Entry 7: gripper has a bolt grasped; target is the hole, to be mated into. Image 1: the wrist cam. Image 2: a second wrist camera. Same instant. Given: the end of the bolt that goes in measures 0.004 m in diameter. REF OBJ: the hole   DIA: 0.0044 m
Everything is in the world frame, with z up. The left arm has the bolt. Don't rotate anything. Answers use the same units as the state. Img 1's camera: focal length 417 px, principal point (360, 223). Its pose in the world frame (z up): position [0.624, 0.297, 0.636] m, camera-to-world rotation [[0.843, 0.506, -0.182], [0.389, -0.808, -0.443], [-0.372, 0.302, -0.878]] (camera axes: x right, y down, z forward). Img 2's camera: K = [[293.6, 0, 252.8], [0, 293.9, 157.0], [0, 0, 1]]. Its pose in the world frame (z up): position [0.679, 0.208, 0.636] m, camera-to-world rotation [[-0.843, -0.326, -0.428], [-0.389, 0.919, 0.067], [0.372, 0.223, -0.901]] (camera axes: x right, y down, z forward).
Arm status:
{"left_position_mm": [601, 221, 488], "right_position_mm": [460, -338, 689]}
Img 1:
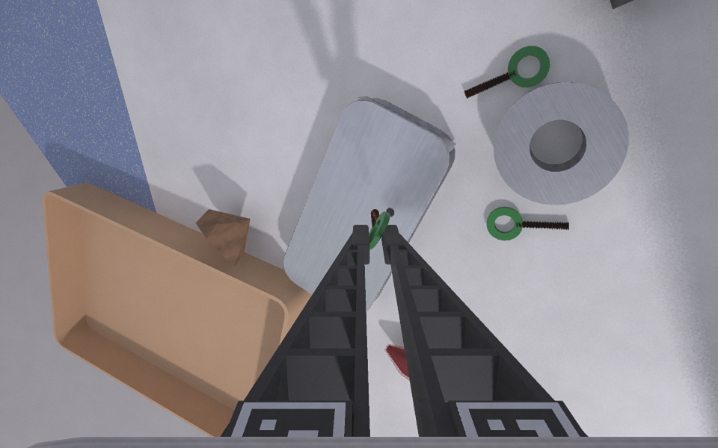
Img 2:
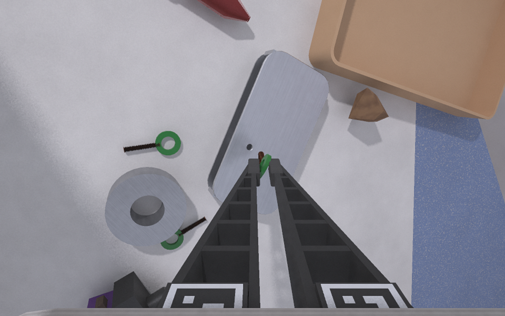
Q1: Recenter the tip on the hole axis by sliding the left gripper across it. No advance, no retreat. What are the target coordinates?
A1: [605, 220, 488]
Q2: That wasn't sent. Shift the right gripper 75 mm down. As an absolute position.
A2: [460, -338, 614]
